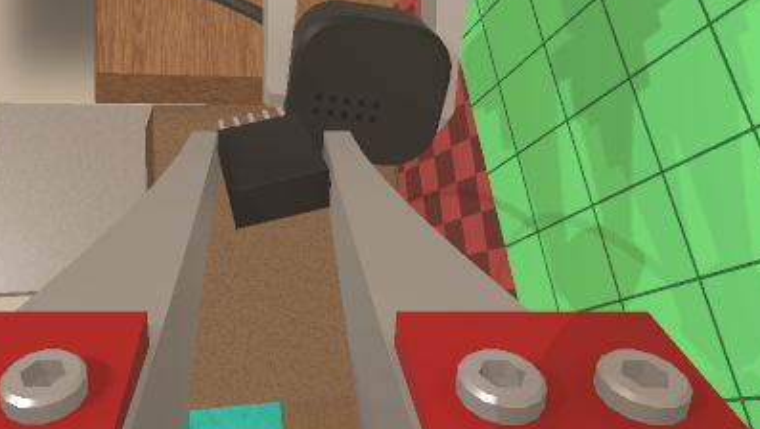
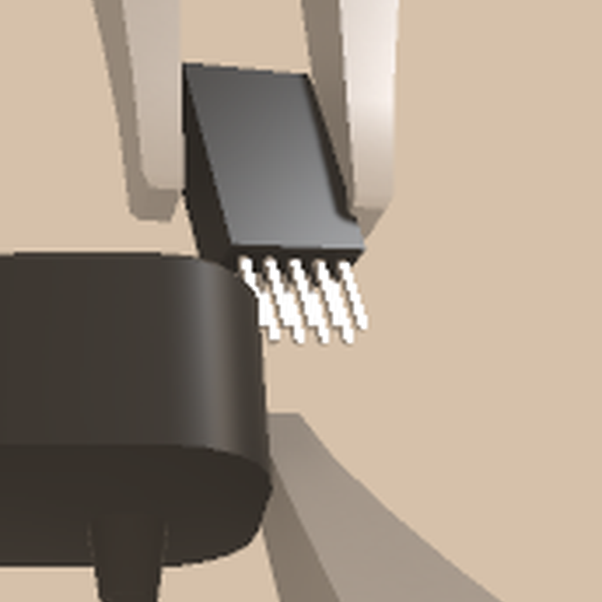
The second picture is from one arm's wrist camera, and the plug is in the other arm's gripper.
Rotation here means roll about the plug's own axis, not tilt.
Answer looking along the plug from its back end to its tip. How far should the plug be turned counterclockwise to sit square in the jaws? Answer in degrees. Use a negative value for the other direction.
-10

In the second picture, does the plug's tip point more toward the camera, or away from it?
Toward
